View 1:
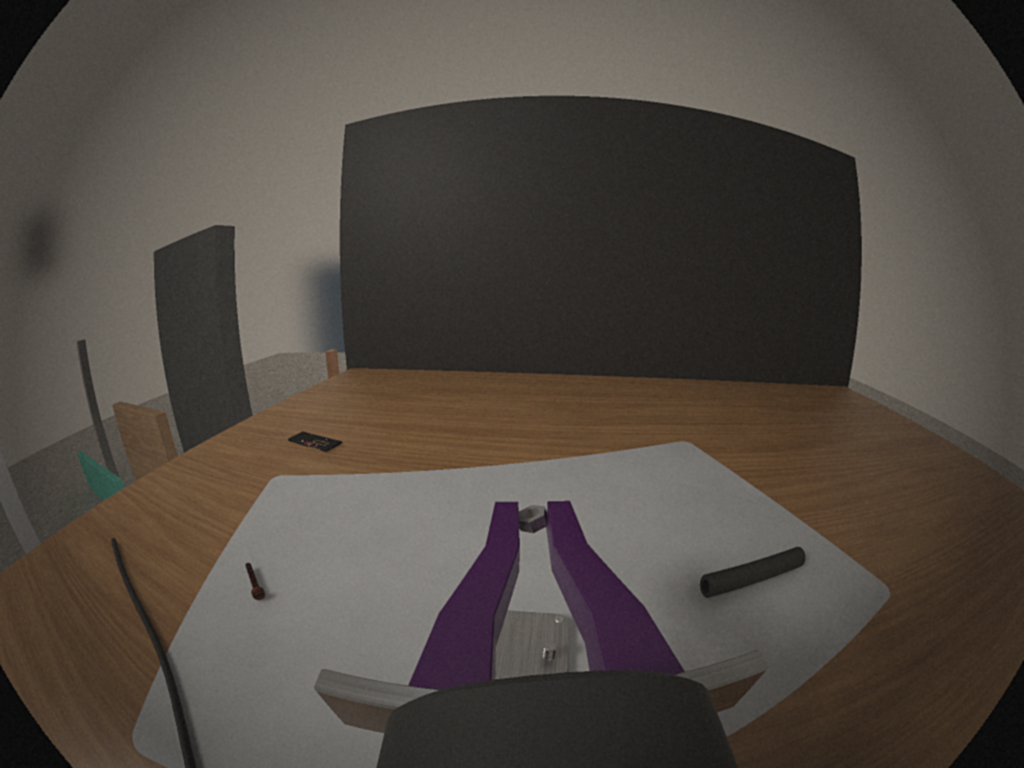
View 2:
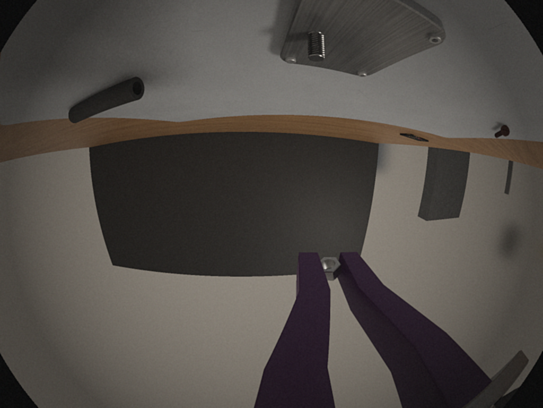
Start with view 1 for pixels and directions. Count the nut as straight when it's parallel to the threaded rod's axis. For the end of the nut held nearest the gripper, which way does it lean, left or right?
left
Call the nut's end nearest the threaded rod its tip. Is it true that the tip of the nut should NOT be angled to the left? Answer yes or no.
no
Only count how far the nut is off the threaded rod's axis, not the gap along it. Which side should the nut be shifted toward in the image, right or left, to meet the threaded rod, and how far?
Right, 10.5 mm
